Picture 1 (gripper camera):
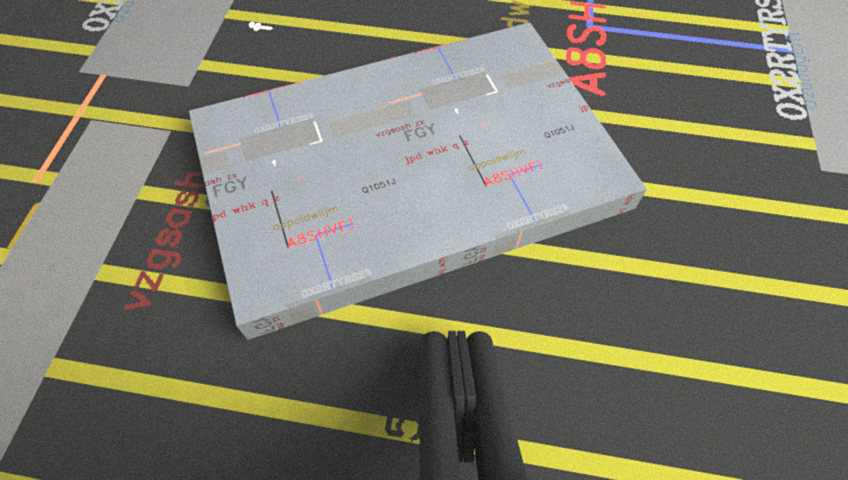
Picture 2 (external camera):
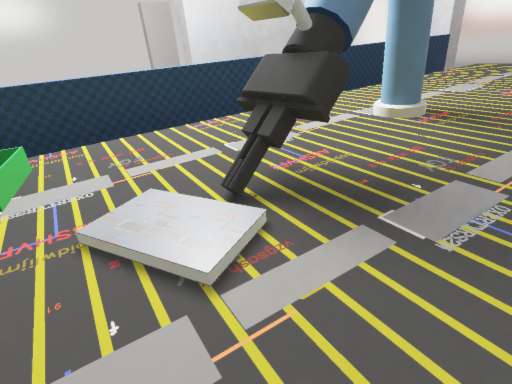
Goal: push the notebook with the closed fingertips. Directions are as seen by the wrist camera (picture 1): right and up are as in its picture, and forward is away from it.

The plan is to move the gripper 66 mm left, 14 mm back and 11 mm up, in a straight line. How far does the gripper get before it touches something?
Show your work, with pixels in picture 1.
Path of the gripper's tip: (455, 358) to (205, 328)
Height above the table: 8 mm to 25 mm
Nothing is in the way.
Answer: All the way

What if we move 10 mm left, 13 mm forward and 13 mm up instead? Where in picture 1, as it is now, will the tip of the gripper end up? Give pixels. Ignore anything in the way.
(422, 309)
